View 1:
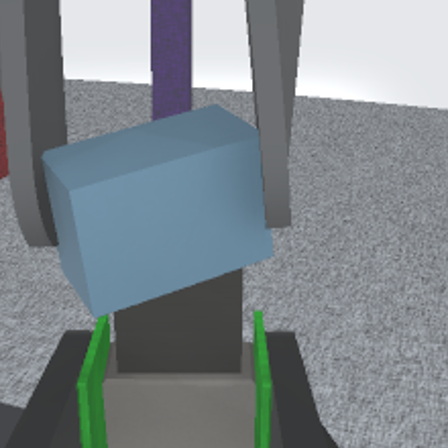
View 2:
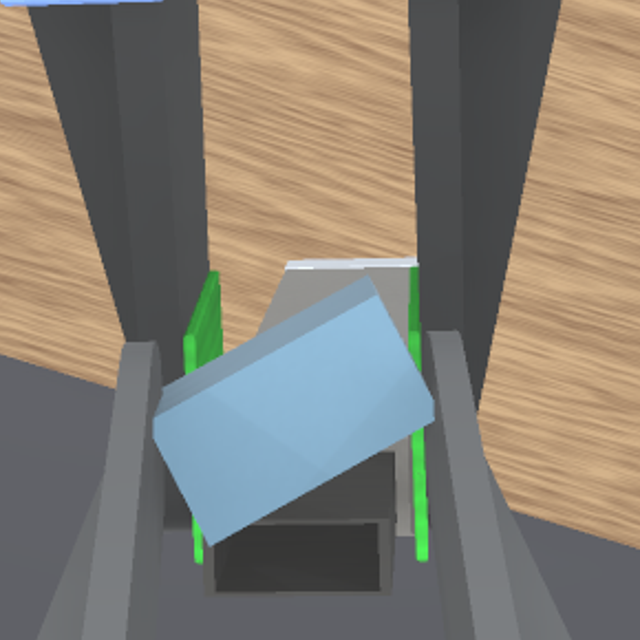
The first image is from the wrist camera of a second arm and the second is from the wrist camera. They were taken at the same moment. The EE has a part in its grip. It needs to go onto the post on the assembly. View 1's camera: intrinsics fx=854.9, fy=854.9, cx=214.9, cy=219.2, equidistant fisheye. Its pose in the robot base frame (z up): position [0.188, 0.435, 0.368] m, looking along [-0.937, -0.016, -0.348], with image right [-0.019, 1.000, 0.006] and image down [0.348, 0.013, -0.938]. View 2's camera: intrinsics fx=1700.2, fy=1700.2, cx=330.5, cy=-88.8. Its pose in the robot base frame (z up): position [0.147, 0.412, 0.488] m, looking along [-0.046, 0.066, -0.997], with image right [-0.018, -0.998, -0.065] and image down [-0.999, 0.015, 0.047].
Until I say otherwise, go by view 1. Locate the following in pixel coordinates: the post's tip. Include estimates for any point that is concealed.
(177, 228)
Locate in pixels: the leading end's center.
(166, 265)
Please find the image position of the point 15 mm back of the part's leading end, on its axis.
(150, 152)
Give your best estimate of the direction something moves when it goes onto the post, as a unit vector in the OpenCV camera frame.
[0.00, 0.91, 0.41]
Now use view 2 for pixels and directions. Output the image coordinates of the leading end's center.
(293, 386)
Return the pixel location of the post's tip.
(296, 558)
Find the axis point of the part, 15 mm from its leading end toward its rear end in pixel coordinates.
(293, 417)
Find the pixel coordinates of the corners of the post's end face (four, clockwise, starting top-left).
(201, 521), (389, 518), (391, 595), (203, 597)
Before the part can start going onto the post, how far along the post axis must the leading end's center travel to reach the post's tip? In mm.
3 mm
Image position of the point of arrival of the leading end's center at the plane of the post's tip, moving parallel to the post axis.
(295, 378)
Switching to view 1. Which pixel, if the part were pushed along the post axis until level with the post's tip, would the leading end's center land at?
(167, 288)
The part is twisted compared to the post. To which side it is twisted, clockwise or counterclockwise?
Counterclockwise
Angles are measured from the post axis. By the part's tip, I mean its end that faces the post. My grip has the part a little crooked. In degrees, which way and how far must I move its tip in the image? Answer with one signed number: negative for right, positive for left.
5°
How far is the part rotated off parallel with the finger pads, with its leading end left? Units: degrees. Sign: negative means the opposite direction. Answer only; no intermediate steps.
0
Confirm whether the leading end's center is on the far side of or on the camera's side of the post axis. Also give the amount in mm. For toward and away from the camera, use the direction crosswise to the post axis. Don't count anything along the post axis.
camera's side, 17 mm
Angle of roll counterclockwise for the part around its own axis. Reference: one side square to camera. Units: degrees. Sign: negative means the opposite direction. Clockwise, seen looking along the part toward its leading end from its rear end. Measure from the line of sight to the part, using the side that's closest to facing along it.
+20
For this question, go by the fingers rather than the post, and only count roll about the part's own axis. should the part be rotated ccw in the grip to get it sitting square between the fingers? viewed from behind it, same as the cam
no
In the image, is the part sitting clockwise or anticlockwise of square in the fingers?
anticlockwise
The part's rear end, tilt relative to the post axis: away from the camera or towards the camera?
towards
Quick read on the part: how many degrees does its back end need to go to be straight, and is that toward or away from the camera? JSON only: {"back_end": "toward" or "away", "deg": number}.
{"back_end": "away", "deg": 4}
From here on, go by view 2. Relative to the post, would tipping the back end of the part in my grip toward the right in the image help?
No
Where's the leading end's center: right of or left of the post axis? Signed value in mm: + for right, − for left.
-5
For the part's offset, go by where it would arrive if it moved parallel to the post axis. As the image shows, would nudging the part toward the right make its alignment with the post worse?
No
